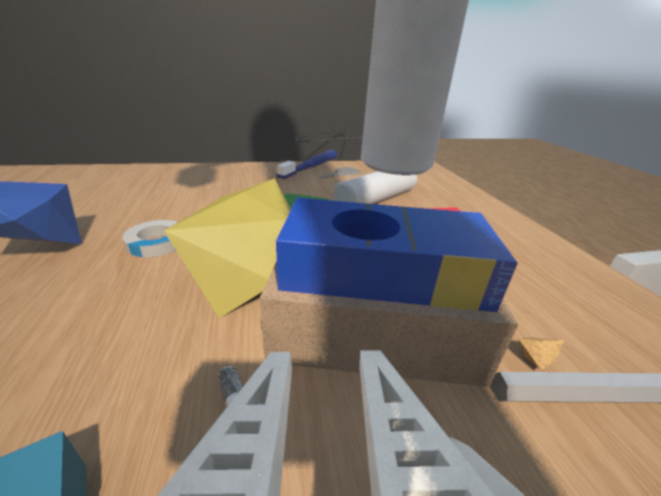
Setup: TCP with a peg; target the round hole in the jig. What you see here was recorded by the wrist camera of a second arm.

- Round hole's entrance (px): [365, 223]
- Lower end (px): [395, 165]
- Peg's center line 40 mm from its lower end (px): [415, 41]
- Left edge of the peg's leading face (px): [365, 162]
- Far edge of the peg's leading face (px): [396, 157]
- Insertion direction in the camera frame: [-0.05, 0.86, 0.51]
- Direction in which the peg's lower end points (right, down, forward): [-0.05, 0.86, 0.51]
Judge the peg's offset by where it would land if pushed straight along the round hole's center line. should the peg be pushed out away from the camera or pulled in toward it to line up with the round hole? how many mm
pulled in toward the camera, 4 mm
